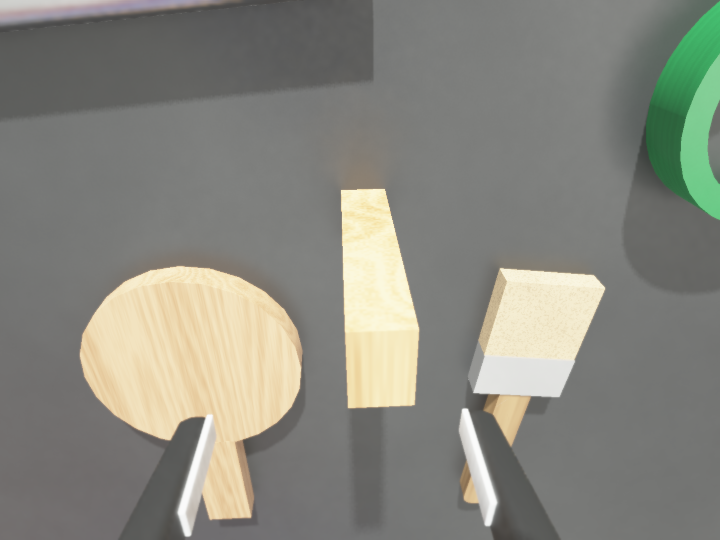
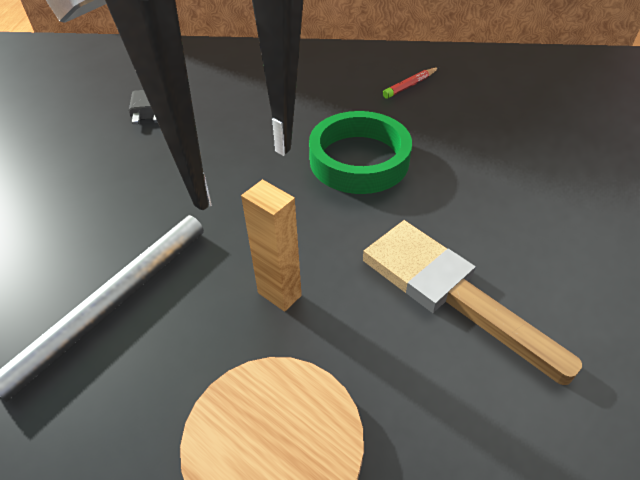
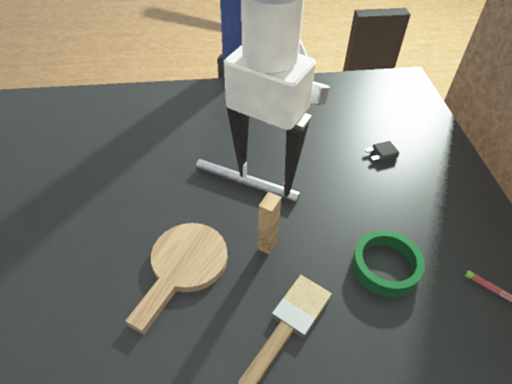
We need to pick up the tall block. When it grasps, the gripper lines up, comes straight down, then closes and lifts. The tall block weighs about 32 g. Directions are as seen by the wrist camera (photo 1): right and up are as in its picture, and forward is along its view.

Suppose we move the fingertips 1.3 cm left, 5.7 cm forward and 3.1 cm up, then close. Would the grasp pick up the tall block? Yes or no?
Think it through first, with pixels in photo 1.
Open fingertips: (227, 282) and (390, 280)
Their height above the table: 5.7 cm
Way in: a finger hits the tall block at (407, 355).
Answer: No

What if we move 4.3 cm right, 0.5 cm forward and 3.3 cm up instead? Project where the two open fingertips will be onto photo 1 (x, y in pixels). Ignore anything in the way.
(398, 282) and (628, 280)

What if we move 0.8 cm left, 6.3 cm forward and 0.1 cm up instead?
(244, 367) and (401, 364)

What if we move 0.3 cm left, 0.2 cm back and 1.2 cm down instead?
(199, 479) and (448, 472)
